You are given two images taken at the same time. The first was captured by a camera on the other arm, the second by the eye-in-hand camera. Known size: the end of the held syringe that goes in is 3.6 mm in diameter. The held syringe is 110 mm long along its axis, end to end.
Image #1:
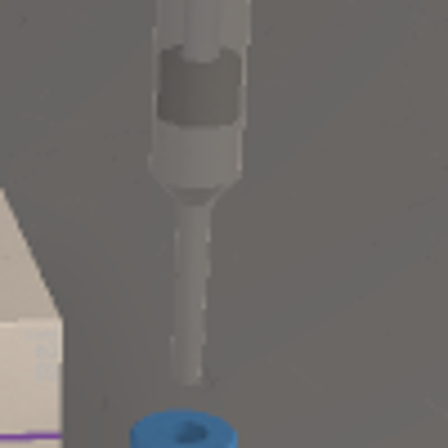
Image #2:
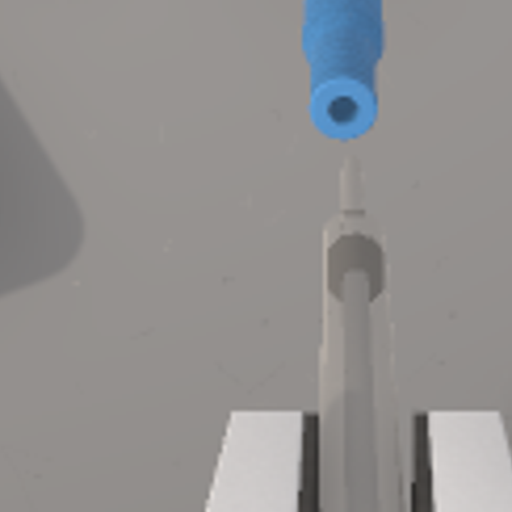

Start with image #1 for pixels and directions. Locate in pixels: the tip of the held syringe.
(186, 379)
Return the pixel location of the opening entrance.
(184, 432)
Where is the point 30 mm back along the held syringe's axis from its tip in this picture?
(198, 106)
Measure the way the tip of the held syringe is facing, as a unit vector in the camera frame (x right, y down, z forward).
[-0.03, 0.90, 0.44]
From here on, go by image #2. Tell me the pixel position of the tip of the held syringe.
(352, 162)
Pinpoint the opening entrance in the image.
(343, 110)
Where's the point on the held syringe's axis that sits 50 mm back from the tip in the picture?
(357, 345)
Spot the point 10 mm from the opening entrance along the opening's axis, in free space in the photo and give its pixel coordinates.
(343, 138)
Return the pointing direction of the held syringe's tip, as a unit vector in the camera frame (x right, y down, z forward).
[-0.02, -0.48, 0.88]
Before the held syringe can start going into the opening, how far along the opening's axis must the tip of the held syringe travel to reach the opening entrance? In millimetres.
1.9 mm
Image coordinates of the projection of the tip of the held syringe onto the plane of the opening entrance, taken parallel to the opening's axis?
(352, 157)
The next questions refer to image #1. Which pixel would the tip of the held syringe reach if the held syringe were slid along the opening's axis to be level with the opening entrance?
(185, 395)
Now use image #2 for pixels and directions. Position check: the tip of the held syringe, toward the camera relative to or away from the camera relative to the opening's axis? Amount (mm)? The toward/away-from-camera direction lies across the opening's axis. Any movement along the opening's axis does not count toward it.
away, 8.6 mm
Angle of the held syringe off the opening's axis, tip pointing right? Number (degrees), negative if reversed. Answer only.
0
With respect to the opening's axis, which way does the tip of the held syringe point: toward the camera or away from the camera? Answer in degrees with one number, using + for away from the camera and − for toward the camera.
0
